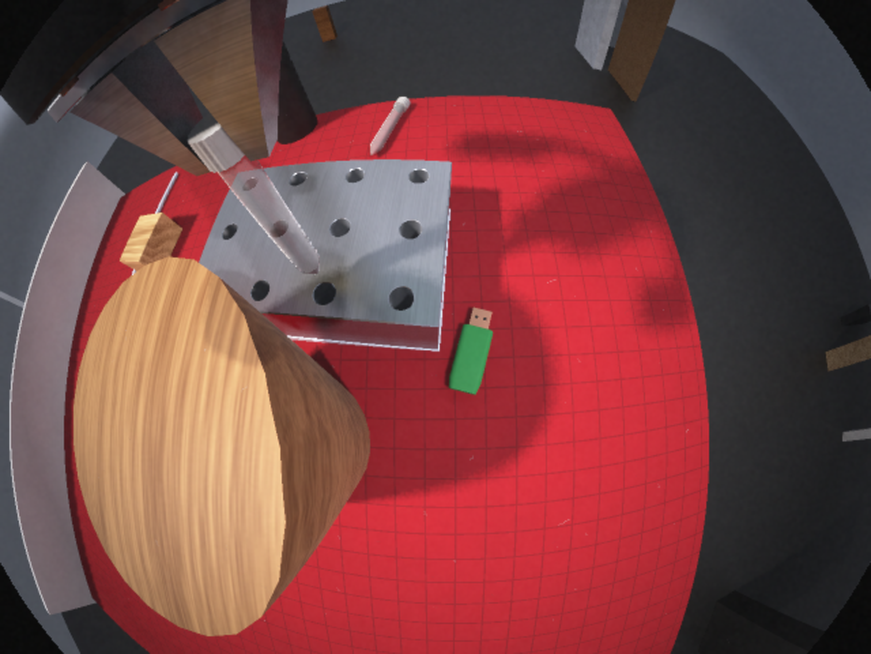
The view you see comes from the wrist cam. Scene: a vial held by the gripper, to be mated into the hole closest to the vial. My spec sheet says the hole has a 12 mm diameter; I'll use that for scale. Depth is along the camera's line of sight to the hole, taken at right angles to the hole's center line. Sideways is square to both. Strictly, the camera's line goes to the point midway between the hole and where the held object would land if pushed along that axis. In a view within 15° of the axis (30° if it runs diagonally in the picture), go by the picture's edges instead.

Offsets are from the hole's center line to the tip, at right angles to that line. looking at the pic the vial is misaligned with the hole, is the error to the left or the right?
to the right

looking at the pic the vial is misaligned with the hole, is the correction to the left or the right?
to the left

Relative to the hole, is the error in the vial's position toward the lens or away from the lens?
Away from the lens

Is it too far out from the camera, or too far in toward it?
Too far out from the camera, 3.6 mm.
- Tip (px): (316, 271)
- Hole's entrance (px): (324, 293)
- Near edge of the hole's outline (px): (330, 301)
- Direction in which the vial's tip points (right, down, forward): [0.00, 0.27, 0.96]
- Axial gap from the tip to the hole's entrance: 14.2 mm
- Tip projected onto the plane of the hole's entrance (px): (325, 283)
